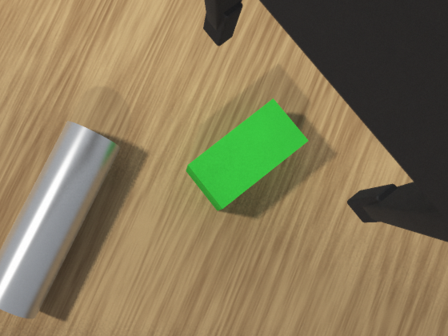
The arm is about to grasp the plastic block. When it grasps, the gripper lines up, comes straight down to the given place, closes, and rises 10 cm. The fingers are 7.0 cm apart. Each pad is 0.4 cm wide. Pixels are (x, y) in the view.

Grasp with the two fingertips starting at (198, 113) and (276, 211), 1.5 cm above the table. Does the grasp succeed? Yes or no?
Yes
